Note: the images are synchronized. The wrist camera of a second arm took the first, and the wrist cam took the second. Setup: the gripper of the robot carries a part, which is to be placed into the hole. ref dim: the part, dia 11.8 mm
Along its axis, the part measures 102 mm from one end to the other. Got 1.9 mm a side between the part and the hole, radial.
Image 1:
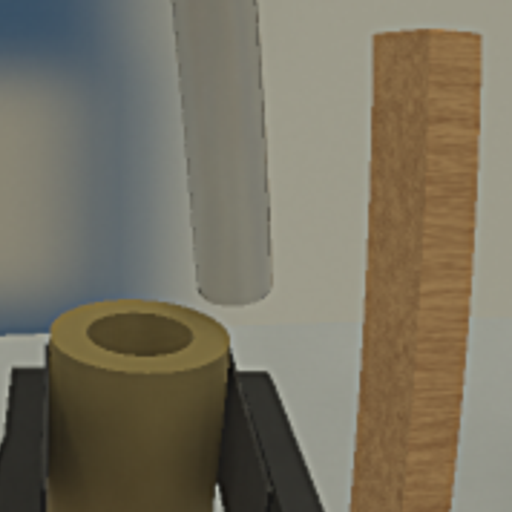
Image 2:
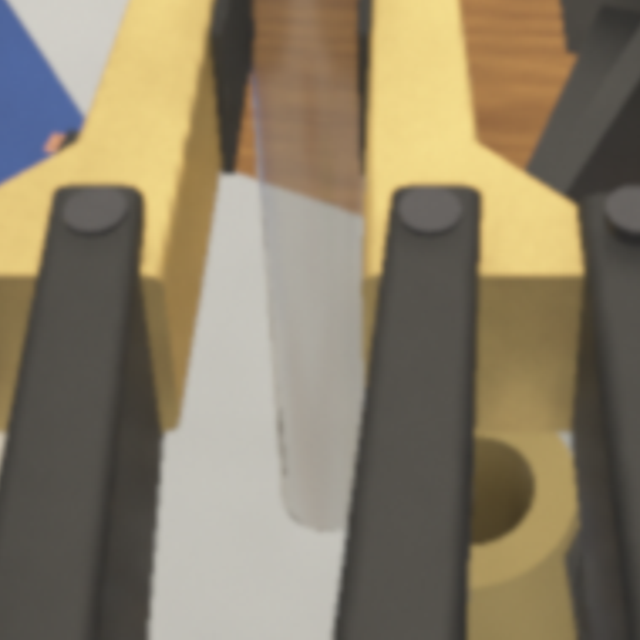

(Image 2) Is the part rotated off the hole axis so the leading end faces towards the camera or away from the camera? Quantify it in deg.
away, 2°

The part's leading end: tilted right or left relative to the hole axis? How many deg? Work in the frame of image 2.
left, 9°

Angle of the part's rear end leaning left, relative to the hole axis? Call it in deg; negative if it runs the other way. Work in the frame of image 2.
-9

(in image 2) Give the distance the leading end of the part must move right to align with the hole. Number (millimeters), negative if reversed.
17.8

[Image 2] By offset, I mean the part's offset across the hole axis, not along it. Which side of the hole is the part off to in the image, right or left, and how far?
Left, 17.8 mm
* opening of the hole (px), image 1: [140, 333]
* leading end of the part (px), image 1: [235, 290]
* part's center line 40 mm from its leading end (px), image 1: [217, 36]
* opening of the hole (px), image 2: [474, 489]
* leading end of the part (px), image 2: [328, 494]
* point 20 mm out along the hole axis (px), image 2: [450, 384]
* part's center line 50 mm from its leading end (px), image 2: [314, 203]
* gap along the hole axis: 3.2 mm
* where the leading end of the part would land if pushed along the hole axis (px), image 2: [333, 510]
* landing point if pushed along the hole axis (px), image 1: [233, 309]

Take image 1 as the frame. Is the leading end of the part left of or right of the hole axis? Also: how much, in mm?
right, 13.7 mm

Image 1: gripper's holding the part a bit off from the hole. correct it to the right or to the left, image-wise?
to the left
